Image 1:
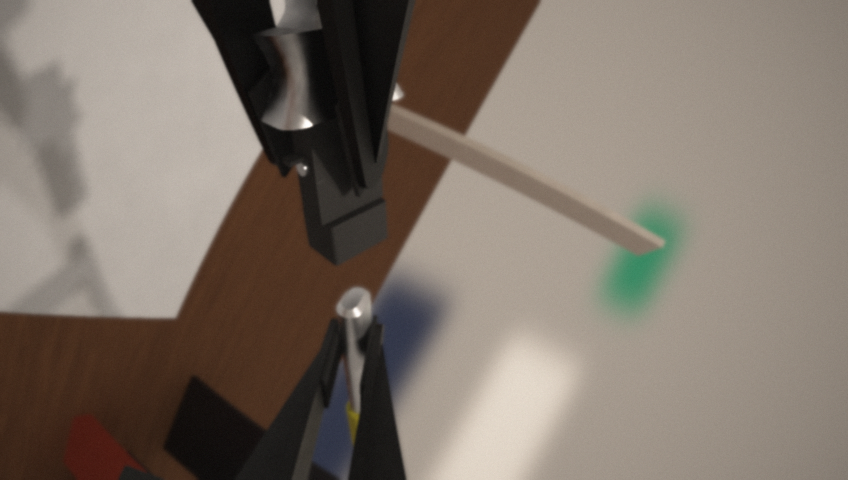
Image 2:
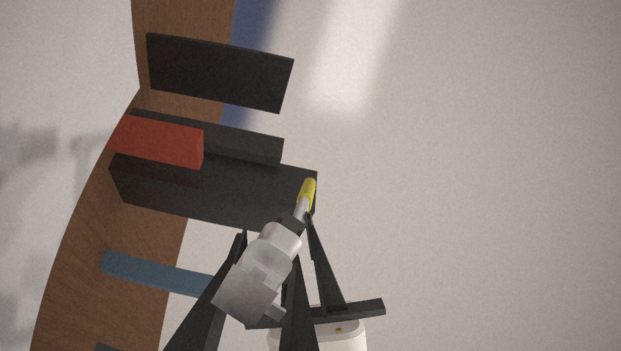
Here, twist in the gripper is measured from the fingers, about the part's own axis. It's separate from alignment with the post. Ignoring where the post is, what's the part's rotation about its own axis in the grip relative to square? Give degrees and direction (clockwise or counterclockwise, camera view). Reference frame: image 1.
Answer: 27° clockwise

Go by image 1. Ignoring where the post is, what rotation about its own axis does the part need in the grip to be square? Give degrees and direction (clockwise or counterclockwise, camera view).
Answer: 27° counterclockwise

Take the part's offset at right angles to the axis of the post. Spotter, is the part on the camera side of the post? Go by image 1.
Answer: No

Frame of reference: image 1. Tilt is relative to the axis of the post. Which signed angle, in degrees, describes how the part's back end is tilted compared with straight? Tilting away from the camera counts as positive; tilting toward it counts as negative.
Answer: +3°

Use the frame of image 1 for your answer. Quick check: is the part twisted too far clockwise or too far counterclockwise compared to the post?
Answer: clockwise

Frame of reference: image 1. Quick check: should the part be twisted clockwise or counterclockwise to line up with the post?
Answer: counterclockwise

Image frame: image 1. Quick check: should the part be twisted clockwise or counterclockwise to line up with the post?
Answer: counterclockwise

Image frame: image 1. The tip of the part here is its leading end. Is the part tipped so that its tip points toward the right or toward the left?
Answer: Its tip points toward the right.

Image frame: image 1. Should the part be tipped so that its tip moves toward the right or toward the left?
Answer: Its tip should move toward the left.
